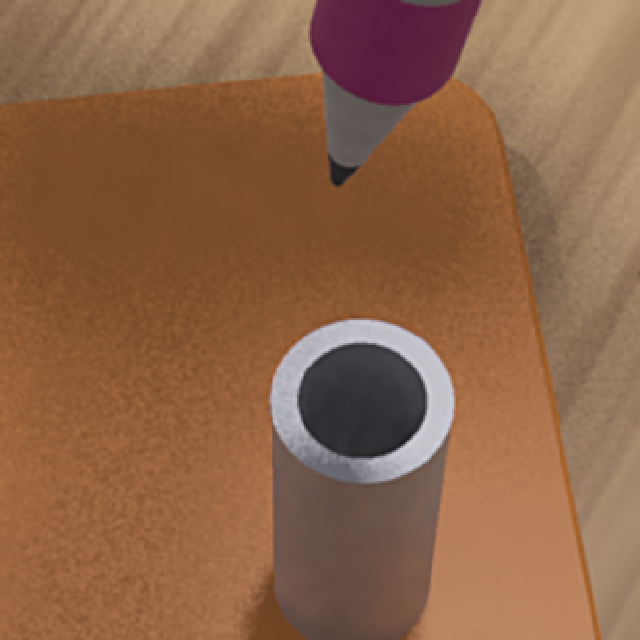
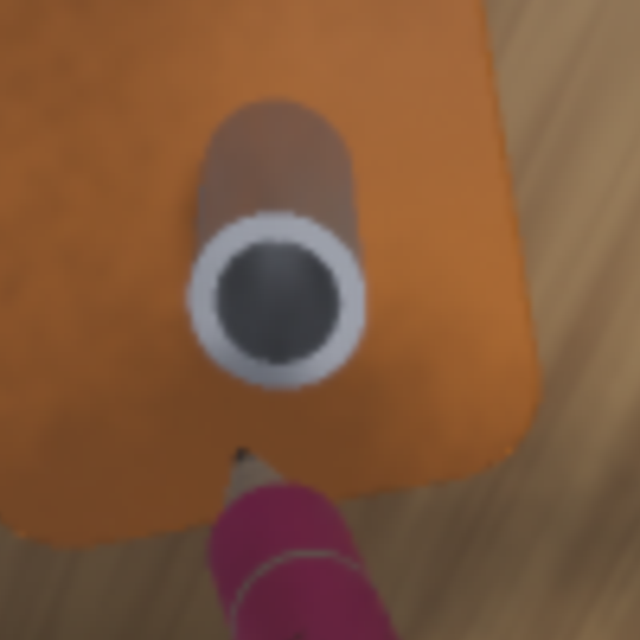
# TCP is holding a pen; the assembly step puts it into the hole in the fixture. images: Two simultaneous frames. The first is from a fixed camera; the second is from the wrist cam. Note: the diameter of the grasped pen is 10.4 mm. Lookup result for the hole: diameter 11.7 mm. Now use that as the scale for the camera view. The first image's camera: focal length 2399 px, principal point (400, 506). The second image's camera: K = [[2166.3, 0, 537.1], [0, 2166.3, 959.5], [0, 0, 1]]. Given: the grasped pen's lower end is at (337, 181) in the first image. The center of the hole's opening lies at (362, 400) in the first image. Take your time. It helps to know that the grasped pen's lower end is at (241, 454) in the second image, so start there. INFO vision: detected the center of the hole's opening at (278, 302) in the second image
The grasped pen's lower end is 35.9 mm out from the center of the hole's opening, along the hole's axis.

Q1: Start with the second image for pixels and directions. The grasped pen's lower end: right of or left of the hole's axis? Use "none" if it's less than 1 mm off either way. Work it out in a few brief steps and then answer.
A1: Leading end at (241, 454), hole at (278, 302)
Gap along the axis ≈ 35.9 mm
Pushed straight in, it lands at (247, 304)
Its miss has a component of 30.9 px left
Scale that way ≈ 10.9 px/mm
Offset = 30.9 / 10.9 = 2.8 mm
So: Left

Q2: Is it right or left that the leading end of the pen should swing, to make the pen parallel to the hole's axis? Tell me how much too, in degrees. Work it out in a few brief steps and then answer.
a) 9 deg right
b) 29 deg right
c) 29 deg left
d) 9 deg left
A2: Leading end at (241, 454)
30 mm back along its center line: (307, 622)
If it were straight, that would be at (235, 625)
The difference has a component of 72.0 px right
At about 14.81 px/mm, that's 72.0 / 14.81 = 4.9 mm
Its rear end leans asin(4.9 / 30) = 9° that way, so its leading end points left
So: a

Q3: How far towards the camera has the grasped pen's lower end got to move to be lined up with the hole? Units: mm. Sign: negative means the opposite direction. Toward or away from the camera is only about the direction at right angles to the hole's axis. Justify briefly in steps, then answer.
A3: The second image: leading end at (241, 454), hole at (278, 302)
The first image: leading end at (337, 181), hole at (362, 400)
Let g be the gap along the axis, d the offset away from the second image's camera, and s the offset to the right in the second image
s ≈ -2.8 mm
In the second image it looks 11.6 mm out along the axis: 0.32 g + 0.95 d + 0.02 s = 11.6
In the first image it looks 16.3 mm out along the axis: 0.46 g - 0.89 d - 0.04 s = 16.3
Solving: g = 35.7 mm, d = 0.3 mm
So: 0.3

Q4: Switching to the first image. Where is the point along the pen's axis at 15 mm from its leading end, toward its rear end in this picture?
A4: (375, 67)

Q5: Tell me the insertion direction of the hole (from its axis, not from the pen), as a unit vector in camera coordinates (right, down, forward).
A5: [-0.04, 0.42, 0.91]

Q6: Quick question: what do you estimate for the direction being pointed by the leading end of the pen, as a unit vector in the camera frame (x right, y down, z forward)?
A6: [-0.20, 0.40, 0.89]

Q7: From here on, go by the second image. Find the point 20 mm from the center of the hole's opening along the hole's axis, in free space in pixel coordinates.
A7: (278, 380)

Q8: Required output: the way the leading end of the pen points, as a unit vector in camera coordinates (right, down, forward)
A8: [-0.26, -0.56, 0.78]

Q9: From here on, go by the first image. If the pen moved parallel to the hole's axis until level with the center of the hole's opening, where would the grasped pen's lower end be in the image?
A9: (330, 400)
